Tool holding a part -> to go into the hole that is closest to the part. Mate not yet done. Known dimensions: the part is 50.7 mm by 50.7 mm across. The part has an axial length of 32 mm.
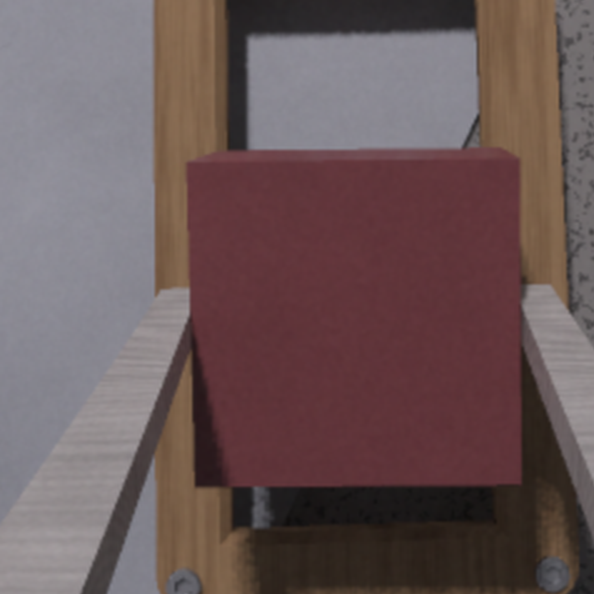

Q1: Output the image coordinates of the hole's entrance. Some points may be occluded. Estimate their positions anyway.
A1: (360, 395)
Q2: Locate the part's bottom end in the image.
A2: (361, 288)
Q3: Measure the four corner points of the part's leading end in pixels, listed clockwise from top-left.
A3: (218, 150), (501, 147), (502, 424), (225, 427)
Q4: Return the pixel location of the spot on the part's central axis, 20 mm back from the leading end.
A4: (357, 310)
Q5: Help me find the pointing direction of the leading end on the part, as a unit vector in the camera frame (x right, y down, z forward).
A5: [0.01, -0.08, 1.00]
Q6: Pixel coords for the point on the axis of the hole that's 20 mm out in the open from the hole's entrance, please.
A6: (361, 404)
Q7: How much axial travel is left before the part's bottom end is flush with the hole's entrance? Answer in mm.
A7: Hard to tell when looking along the axis: roughly 3 to 27 mm. A look from the side would settle it.
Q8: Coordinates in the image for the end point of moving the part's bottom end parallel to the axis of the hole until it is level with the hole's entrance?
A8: (361, 289)
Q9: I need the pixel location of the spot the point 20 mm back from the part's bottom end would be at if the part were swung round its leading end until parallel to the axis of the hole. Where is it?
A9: (362, 287)
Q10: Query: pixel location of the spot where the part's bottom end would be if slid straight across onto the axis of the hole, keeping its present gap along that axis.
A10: (361, 403)
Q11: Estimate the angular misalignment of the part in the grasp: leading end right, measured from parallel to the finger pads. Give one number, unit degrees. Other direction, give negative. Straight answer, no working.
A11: +2
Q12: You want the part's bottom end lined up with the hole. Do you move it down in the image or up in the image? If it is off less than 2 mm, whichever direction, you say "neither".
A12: Down
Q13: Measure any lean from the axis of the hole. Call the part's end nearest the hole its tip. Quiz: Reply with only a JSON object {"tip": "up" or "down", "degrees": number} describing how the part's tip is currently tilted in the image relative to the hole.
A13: {"tip": "up", "degrees": 11}
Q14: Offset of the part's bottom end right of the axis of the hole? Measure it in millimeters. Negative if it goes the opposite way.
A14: 0.0
